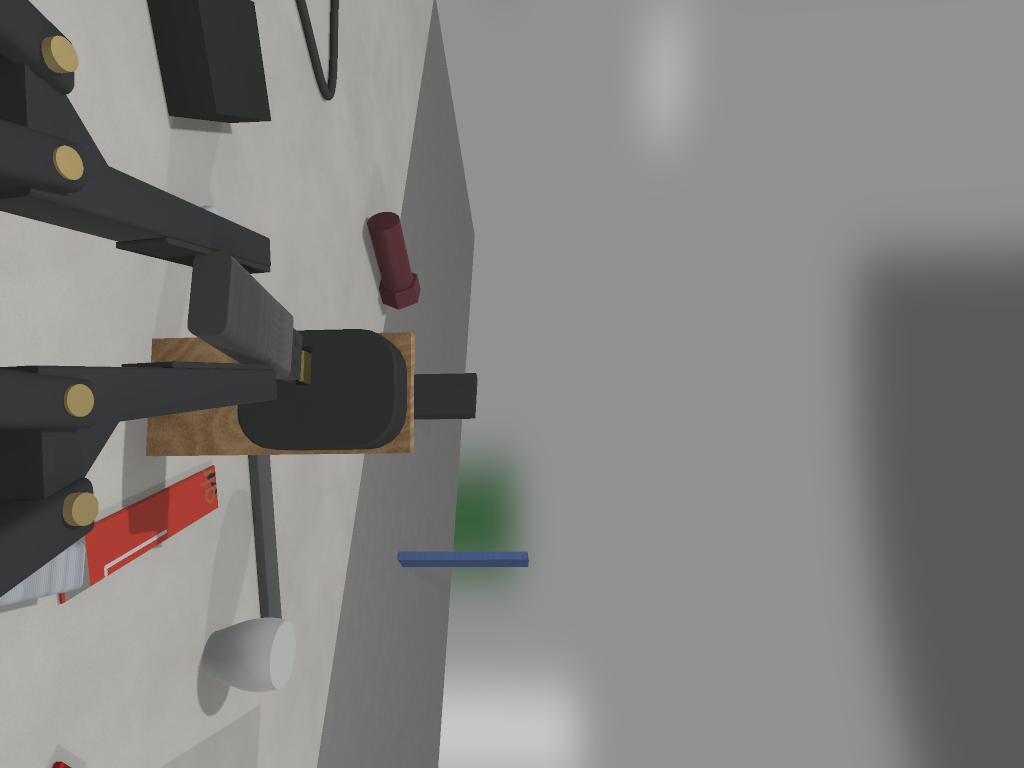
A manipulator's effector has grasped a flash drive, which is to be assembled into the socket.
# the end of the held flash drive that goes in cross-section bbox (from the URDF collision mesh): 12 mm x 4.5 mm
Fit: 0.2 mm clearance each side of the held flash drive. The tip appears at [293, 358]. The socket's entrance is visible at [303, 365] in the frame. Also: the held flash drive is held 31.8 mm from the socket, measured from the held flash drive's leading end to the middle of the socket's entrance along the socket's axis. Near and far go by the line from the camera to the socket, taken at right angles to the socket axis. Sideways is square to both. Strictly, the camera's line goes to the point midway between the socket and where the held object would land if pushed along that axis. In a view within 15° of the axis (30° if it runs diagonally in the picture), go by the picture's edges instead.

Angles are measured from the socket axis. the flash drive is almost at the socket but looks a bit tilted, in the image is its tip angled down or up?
its tip is angled down.

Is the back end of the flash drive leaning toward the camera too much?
Yes

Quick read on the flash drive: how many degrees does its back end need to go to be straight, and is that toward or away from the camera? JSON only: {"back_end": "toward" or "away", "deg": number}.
{"back_end": "away", "deg": 3}

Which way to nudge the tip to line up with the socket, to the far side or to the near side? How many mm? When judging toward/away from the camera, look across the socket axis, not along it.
far side, 10 mm

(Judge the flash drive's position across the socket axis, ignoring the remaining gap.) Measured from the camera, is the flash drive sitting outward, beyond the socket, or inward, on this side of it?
Inward
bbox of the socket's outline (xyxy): [295, 345, 311, 385]
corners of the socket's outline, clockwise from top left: [296, 345], [311, 345], [310, 385], [295, 385]
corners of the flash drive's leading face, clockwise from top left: [285, 335], [303, 335], [300, 380], [283, 380]
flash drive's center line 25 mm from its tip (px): [258, 331]
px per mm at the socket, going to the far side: 3.1
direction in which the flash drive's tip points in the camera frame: [-0.01, 0.20, 0.98]
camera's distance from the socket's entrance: 21.7 cm
